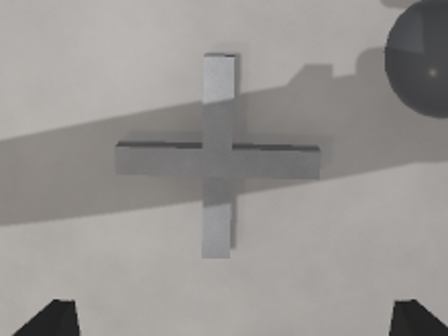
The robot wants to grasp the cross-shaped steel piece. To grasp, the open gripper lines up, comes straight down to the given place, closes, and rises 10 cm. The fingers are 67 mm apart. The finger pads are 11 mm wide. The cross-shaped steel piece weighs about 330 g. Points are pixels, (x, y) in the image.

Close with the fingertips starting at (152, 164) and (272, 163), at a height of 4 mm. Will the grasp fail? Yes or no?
Yes
